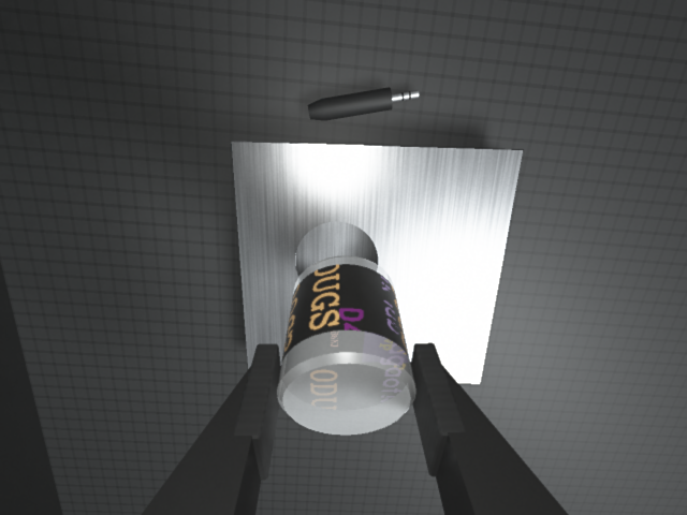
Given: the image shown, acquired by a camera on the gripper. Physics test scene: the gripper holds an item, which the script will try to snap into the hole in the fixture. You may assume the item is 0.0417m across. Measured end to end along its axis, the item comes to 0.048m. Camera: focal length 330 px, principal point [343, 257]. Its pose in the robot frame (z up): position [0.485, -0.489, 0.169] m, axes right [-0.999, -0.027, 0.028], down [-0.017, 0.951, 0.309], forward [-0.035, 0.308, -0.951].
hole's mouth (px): [336, 262]
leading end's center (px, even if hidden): [344, 293]
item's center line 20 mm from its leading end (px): [345, 330]
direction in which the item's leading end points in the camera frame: [-0.01, -0.58, 0.81]
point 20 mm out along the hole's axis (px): [337, 276]
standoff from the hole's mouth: 34.2 mm
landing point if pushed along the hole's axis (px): [342, 266]
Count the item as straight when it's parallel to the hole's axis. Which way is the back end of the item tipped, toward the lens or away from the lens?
Away from the lens
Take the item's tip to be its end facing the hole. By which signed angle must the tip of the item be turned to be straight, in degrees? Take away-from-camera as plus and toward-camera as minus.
+17°
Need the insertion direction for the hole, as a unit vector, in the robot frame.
[0.00, 0.00, -1.00]
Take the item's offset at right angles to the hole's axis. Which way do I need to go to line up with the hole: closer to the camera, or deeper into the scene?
Closer to the camera.
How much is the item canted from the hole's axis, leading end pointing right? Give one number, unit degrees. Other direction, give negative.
+2
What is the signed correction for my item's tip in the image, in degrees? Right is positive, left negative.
-2°
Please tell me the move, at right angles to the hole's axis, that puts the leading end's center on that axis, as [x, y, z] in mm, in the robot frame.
[2.8, -2.0, 0.0]
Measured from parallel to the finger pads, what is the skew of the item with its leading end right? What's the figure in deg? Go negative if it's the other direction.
+1
